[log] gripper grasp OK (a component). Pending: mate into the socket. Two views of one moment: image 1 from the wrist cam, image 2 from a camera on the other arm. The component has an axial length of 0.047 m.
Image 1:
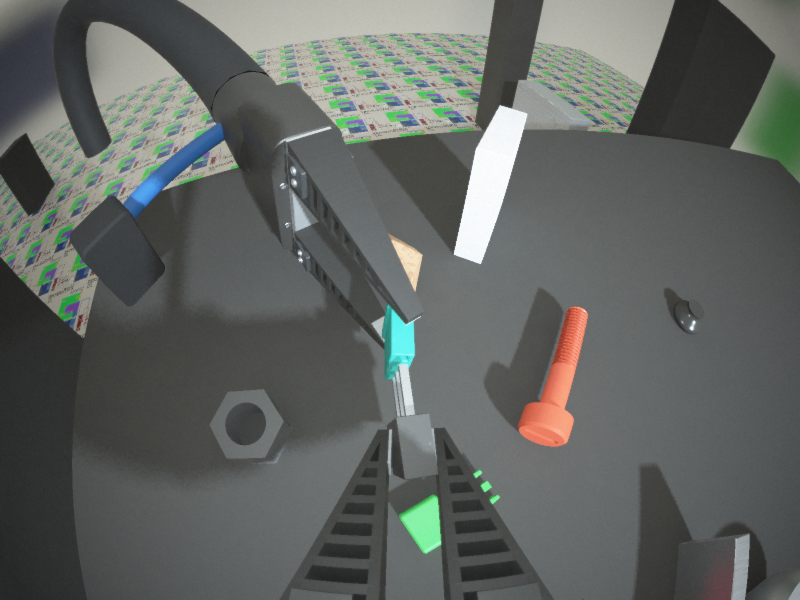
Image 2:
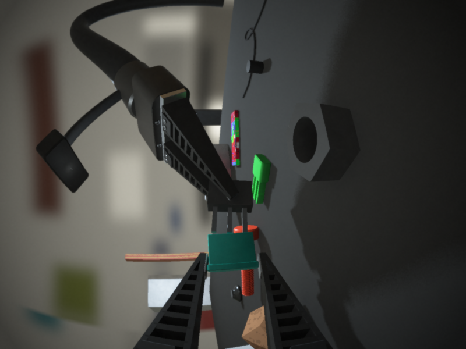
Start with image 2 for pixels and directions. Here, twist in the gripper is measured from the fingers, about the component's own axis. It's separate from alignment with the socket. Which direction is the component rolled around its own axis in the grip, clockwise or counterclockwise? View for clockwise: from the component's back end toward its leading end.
clockwise
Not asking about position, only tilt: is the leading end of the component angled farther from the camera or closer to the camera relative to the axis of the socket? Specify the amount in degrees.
closer, 8.1°
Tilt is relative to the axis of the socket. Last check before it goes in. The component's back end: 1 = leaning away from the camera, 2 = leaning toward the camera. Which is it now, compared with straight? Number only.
1
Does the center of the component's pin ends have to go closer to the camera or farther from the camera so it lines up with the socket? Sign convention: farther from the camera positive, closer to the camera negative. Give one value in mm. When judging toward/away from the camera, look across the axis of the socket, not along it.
-0.2
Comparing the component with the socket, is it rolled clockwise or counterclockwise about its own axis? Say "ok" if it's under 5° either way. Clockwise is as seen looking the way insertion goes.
ok
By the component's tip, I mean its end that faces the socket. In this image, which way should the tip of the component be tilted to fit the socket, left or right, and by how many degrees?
Right, 5.2 degrees
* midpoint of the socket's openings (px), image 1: [398, 368]
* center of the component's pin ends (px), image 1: [398, 372]
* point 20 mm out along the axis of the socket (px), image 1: [398, 411]
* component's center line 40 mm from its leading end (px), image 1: [411, 459]
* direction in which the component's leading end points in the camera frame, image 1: [-0.13, -0.90, 0.41]
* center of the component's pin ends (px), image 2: [229, 232]
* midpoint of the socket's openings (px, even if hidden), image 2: [230, 234]
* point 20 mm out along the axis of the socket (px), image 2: [228, 210]
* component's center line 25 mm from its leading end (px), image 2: [230, 205]
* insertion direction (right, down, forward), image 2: [0.09, 0.84, -0.54]
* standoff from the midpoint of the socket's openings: 1.8 mm
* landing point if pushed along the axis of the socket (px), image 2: [229, 234]
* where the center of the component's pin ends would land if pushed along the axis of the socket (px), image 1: [398, 368]
